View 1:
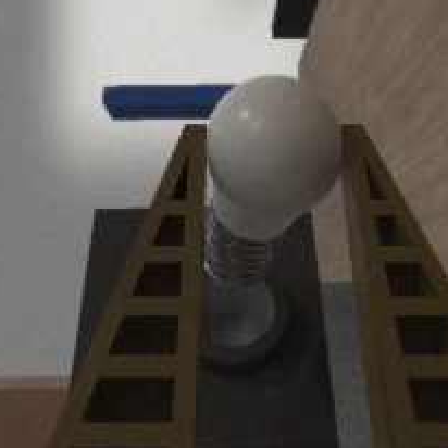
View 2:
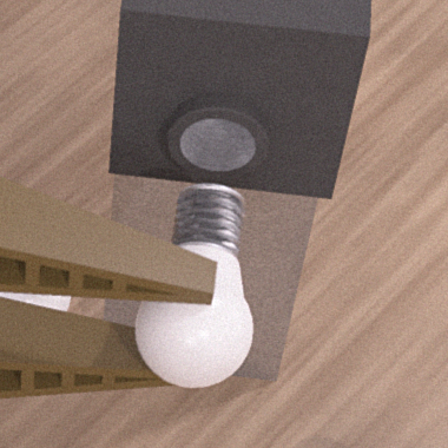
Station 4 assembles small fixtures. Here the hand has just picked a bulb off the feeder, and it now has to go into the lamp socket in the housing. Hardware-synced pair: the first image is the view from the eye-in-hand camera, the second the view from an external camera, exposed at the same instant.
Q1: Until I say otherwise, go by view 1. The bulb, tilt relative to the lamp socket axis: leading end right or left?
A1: left
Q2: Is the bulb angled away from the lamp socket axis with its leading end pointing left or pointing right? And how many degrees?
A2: 13.3° left
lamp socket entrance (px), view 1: (233, 306)
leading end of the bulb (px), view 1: (233, 254)
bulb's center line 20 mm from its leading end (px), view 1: (260, 180)
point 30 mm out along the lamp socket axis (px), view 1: (234, 197)
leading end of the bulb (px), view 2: (212, 199)
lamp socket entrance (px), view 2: (217, 145)
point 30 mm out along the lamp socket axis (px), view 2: (205, 257)
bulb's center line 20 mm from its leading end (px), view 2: (199, 289)
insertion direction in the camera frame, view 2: [0.15, -0.79, 0.59]
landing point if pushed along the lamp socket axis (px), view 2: (218, 145)
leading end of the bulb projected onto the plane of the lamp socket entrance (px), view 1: (233, 305)
